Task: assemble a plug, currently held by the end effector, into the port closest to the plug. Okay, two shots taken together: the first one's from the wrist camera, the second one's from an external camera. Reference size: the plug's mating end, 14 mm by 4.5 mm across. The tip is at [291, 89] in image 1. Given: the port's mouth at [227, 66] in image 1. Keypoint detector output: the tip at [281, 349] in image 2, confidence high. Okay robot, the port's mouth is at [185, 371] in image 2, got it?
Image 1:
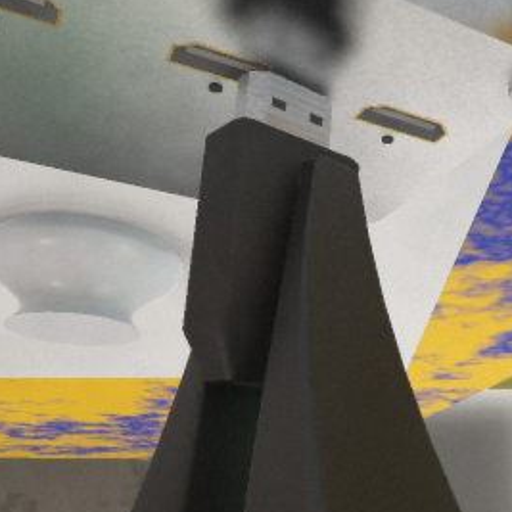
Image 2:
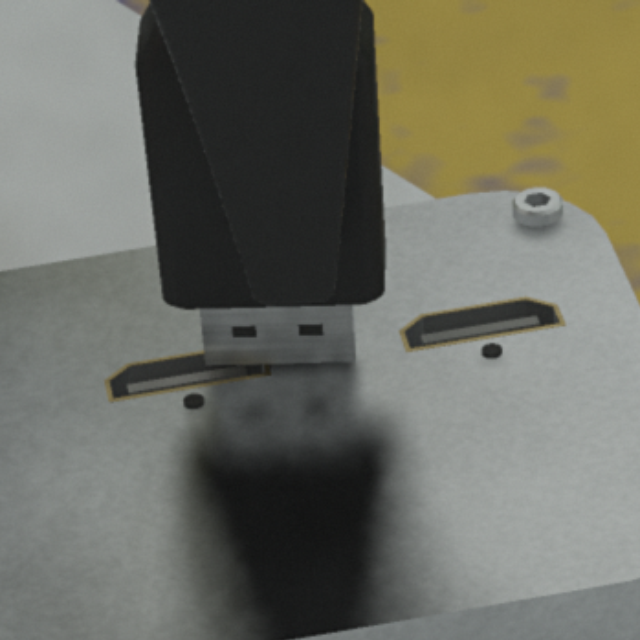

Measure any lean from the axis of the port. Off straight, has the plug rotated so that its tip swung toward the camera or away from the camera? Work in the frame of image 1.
Toward the camera
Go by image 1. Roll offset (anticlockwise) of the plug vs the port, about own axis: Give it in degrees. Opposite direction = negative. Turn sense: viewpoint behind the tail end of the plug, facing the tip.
-12
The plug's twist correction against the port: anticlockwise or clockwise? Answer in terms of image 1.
The twist correction is anticlockwise.
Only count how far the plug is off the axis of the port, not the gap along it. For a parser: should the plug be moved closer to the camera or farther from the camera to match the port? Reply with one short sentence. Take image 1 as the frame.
It should be moved closer to the camera.
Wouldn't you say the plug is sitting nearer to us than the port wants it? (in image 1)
No
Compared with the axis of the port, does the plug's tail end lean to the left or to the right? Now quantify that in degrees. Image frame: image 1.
2 degrees left
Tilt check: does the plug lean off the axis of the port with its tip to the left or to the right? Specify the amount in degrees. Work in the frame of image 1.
2 degrees right
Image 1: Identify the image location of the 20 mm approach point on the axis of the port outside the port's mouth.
[216, 200]
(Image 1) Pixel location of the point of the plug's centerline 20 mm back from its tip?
[278, 224]
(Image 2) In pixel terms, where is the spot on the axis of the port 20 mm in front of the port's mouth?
[162, 188]
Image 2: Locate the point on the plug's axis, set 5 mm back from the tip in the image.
[277, 308]
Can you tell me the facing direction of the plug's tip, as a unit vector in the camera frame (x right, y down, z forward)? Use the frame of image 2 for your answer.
[0.06, 0.69, 0.72]
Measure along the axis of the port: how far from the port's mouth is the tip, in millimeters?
0.6 mm
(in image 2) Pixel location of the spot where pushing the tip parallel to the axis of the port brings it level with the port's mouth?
[281, 354]
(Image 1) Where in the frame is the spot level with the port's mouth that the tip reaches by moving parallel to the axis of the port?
[291, 86]
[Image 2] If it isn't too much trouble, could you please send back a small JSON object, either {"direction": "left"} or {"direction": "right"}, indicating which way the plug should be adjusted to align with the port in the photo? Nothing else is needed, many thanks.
{"direction": "left"}
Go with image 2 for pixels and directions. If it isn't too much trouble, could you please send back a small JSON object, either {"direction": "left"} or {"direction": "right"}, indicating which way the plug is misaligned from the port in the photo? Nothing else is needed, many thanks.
{"direction": "right"}
